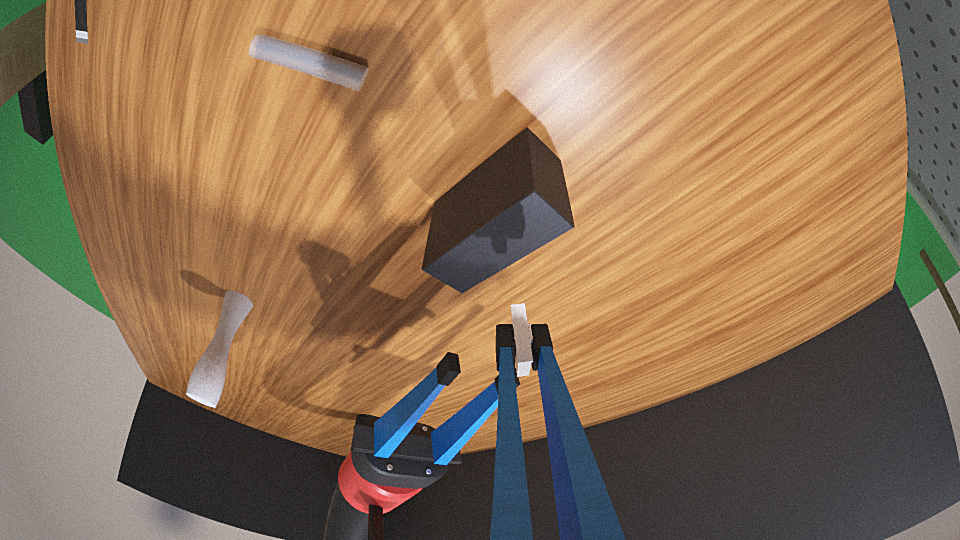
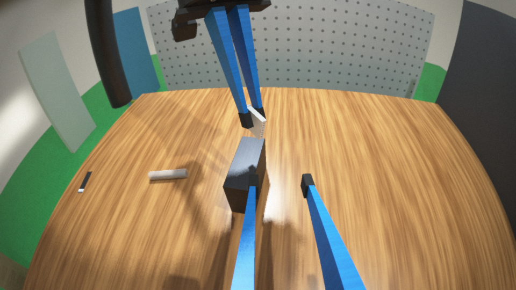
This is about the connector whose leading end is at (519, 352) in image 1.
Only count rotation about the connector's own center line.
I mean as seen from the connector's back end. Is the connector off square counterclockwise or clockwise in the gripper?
Counterclockwise
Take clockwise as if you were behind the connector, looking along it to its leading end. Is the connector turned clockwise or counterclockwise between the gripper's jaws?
Counterclockwise
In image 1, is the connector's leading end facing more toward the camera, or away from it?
Away
